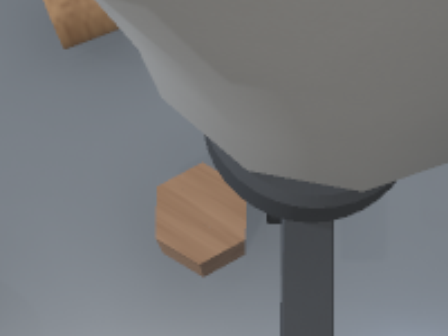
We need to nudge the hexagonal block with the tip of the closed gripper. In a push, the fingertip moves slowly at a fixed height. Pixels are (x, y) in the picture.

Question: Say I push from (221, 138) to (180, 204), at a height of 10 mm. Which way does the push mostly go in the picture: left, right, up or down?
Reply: down

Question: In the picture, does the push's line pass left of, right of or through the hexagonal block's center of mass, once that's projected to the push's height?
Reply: Left of it

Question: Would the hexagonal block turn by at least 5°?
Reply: Yes.
